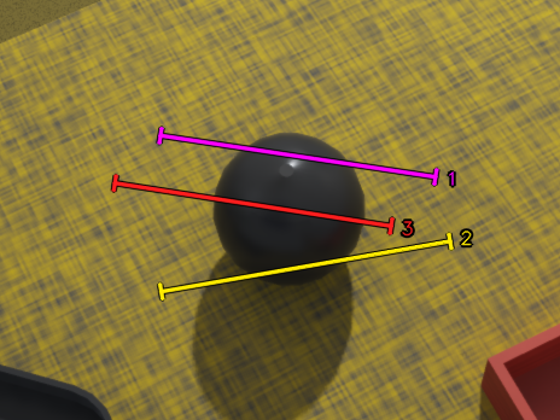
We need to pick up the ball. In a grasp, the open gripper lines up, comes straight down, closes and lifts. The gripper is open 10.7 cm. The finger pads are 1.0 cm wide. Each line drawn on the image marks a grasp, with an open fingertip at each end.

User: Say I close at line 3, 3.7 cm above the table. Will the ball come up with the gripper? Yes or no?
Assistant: Yes
